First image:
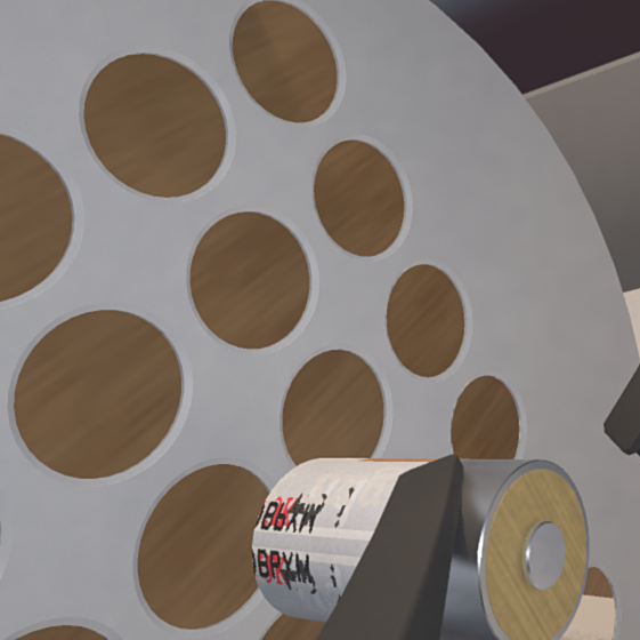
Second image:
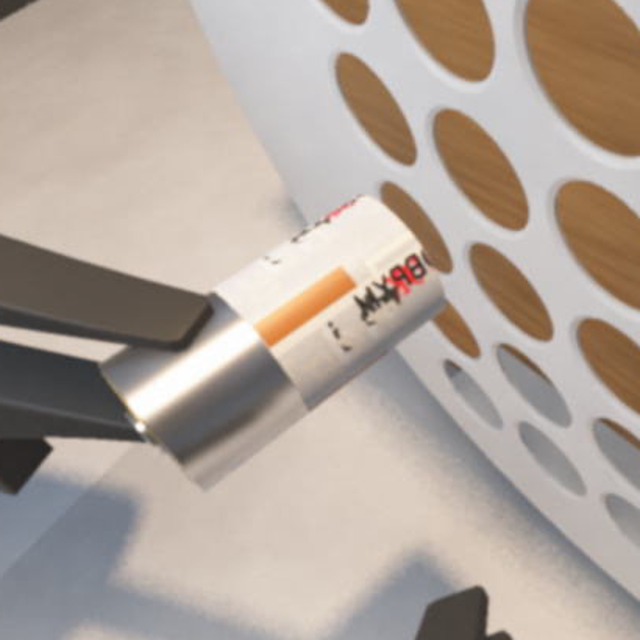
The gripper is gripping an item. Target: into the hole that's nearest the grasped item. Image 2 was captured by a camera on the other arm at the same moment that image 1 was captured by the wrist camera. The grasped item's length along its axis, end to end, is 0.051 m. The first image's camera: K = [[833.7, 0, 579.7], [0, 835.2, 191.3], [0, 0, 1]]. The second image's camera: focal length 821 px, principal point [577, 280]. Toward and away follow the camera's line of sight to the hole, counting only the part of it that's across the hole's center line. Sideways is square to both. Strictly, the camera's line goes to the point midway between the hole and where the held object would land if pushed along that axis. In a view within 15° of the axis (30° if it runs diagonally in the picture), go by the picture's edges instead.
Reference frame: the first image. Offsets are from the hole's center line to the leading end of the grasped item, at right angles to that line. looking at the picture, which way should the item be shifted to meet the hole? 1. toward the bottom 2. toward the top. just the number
1

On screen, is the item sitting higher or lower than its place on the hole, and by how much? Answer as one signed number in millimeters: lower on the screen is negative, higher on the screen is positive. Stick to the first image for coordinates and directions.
+3.1 mm

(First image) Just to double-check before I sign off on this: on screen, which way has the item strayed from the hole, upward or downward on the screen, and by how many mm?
Upward, 3.1 mm

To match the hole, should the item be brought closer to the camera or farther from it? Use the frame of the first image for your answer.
Closer

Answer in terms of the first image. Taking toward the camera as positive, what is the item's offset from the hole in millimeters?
-3.8 mm

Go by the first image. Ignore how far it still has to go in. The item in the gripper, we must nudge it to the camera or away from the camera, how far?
To the camera, 3.8 mm.
